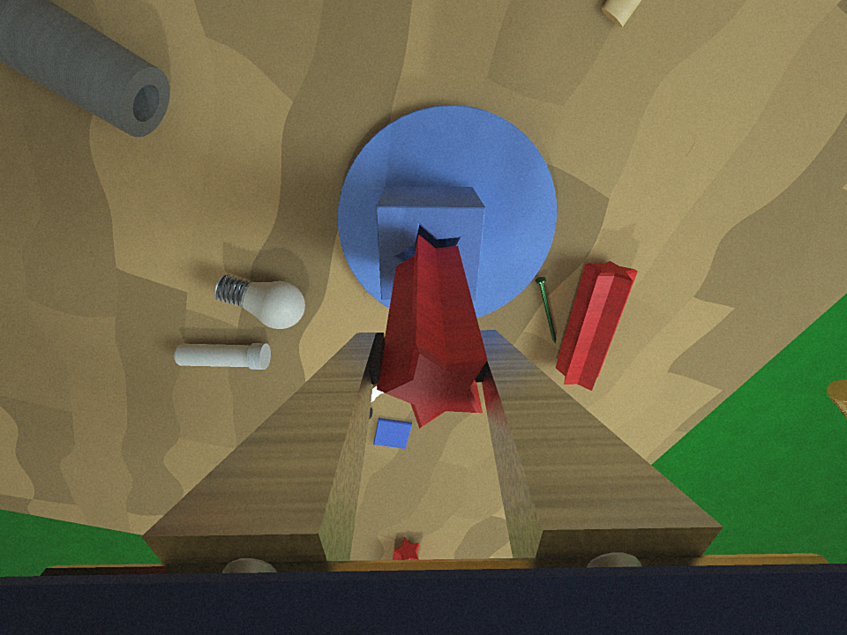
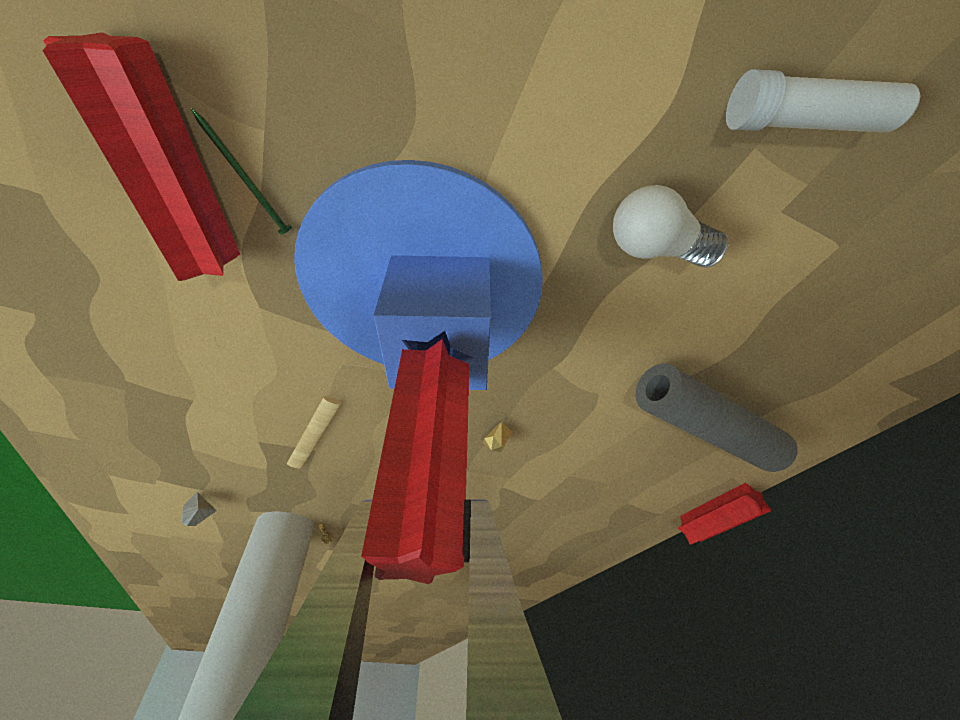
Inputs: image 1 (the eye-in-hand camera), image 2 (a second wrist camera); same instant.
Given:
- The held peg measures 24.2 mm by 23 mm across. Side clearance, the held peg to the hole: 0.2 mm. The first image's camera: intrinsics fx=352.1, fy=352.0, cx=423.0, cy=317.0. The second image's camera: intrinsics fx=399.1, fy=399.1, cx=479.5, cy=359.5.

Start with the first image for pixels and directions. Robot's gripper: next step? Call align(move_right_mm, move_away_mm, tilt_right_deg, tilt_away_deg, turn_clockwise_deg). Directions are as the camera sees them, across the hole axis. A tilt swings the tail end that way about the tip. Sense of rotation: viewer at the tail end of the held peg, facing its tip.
align(0.1, -1.4, 0, 0, 2)
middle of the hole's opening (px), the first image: [429, 257]
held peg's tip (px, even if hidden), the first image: [429, 264]
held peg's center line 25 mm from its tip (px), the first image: [431, 294]
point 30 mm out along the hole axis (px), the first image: [431, 292]
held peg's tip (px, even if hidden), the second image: [434, 361]
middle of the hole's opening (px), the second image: [435, 357]
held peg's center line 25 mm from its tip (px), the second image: [427, 419]
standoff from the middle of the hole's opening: 3.9 mm
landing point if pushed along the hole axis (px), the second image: [435, 354]
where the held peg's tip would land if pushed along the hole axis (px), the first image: [429, 260]
